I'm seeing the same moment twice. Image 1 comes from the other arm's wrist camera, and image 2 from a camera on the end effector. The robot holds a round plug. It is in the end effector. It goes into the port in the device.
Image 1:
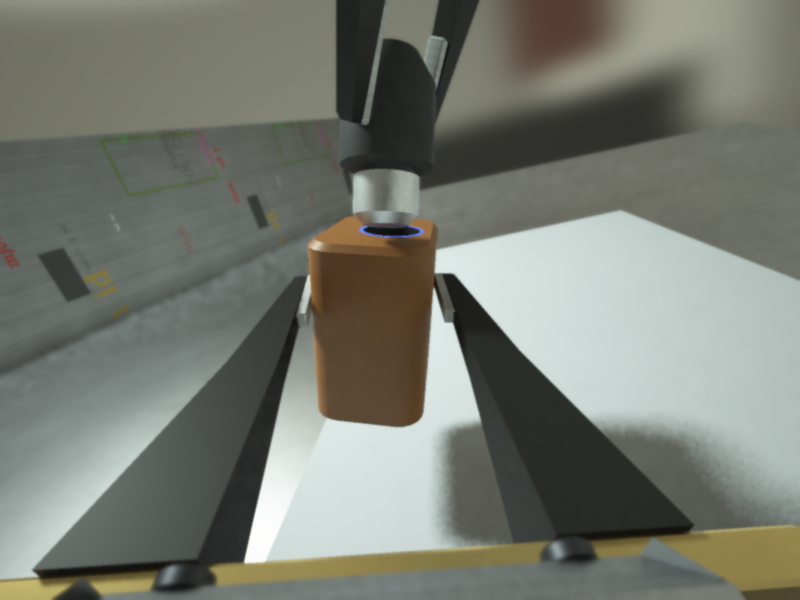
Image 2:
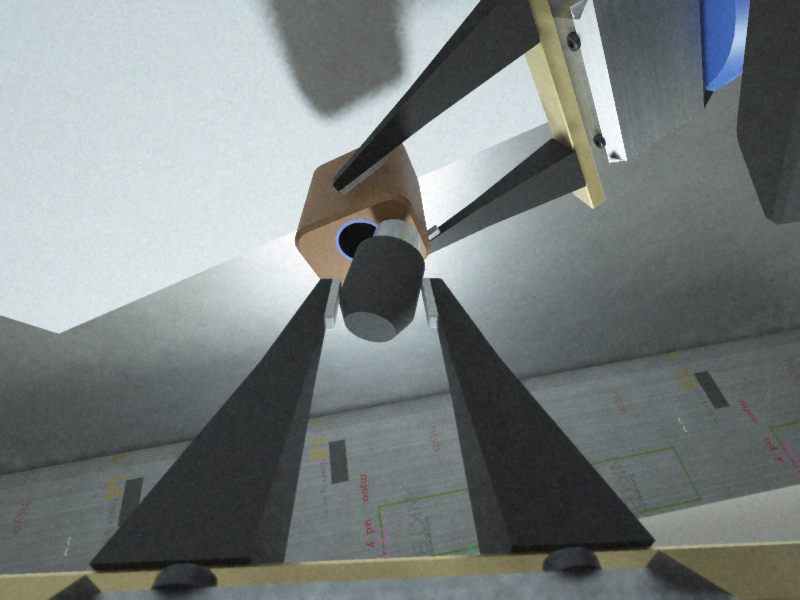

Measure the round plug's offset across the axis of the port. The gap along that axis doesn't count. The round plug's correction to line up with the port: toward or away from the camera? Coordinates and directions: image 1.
Away
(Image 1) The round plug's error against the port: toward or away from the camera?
Toward
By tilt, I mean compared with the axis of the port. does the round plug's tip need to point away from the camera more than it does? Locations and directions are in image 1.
yes
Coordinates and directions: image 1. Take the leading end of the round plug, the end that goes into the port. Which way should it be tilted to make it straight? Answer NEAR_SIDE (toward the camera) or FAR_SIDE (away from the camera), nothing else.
FAR_SIDE
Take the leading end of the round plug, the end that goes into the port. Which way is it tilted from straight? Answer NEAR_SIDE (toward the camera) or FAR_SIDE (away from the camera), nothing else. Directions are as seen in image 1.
NEAR_SIDE
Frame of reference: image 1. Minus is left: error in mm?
-1.7 mm
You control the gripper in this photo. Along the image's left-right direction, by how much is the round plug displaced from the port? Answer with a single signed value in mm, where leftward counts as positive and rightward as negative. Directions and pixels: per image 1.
+1.7 mm
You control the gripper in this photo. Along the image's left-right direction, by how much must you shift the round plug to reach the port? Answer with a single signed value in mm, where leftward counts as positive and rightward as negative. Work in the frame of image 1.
-1.7 mm
